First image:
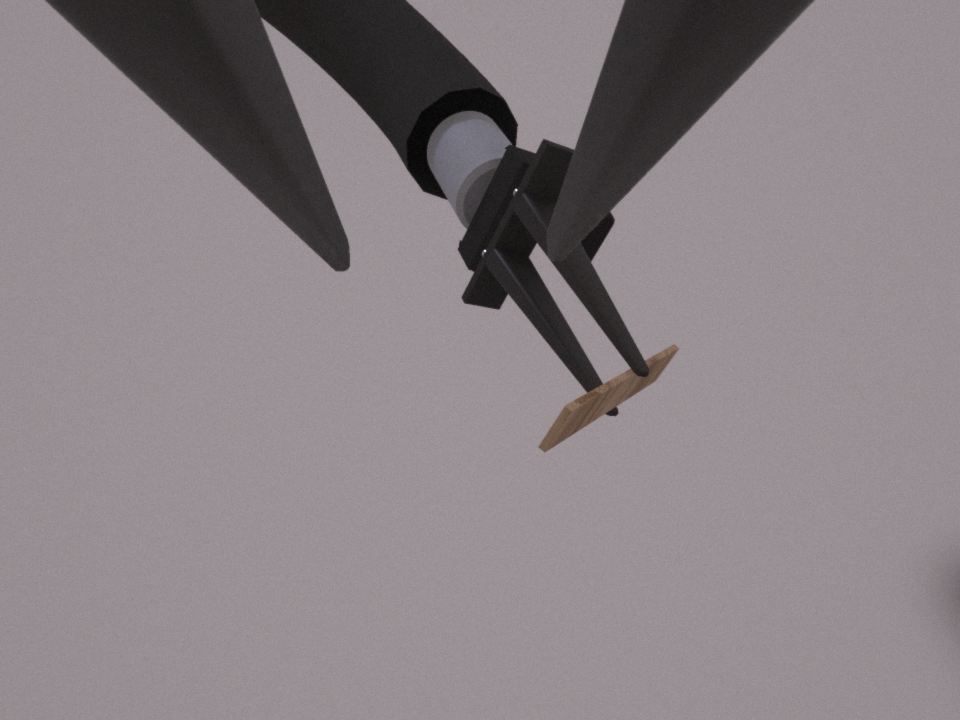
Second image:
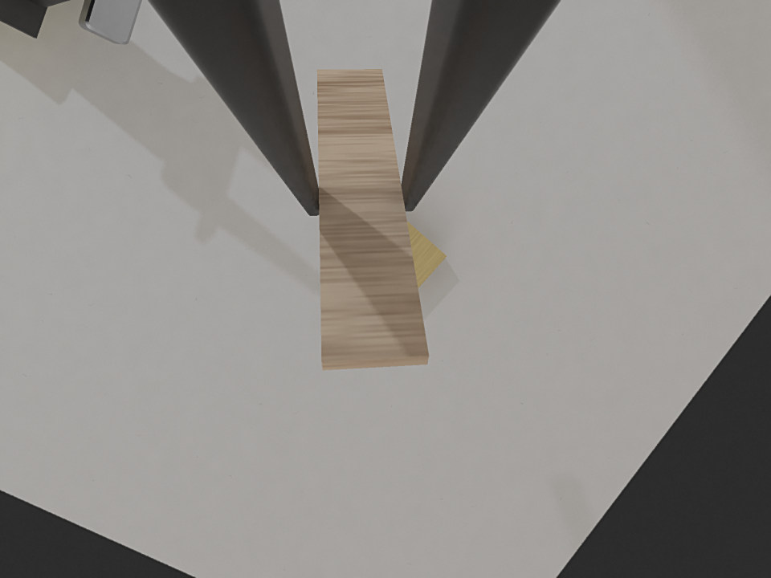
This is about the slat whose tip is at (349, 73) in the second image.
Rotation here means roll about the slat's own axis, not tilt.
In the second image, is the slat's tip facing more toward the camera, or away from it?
Away
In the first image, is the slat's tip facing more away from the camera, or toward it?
Toward
